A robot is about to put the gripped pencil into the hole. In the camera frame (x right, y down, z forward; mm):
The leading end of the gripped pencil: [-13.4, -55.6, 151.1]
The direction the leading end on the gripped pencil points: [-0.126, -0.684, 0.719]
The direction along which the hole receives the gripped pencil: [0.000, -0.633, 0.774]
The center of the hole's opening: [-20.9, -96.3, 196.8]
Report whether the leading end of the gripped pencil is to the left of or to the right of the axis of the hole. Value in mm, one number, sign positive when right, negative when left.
7.5
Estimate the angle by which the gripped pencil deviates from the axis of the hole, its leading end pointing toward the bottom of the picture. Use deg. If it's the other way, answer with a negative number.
-4
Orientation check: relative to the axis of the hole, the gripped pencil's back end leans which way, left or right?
Right
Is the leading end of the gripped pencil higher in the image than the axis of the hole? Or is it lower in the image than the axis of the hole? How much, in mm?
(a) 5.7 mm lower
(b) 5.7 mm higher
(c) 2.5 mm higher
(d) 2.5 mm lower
d
